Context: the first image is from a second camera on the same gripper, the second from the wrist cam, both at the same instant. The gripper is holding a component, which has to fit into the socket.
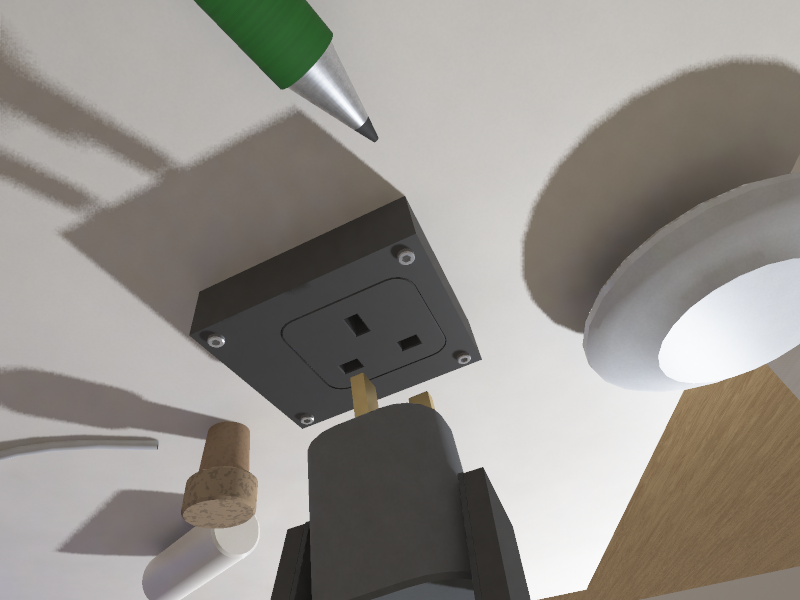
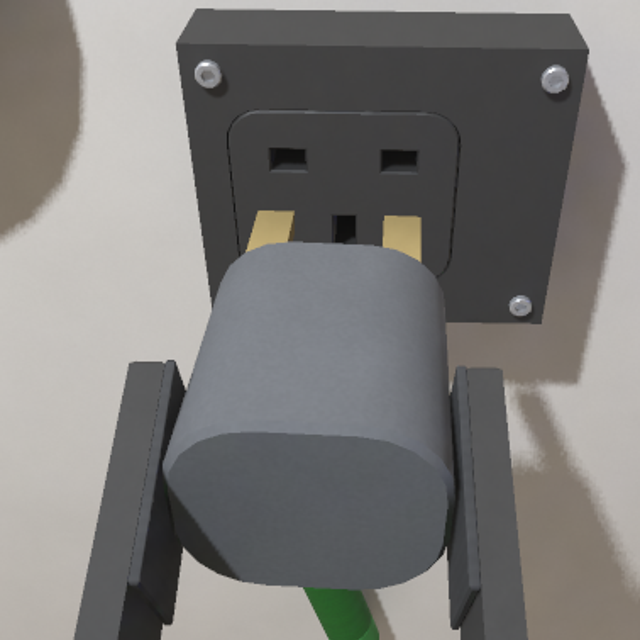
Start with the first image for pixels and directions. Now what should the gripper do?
It's lined up and straight, so guide it straight in.
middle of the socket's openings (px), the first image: x=367, y=339
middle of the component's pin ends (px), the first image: x=374, y=394
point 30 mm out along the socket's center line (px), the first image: x=377, y=417
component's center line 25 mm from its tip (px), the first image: x=386, y=474
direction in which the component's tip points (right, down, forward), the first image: [-0.17, -0.67, 0.72]
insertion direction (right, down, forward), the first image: [-0.15, -0.68, 0.72]
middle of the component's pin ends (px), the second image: x=339, y=266
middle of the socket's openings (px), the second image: x=344, y=203
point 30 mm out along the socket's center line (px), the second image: x=337, y=290
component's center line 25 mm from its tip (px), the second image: x=328, y=356
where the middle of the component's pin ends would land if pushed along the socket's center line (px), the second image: x=344, y=204
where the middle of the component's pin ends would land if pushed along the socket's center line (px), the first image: x=366, y=338

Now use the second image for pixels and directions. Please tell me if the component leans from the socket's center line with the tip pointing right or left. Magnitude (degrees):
1° right
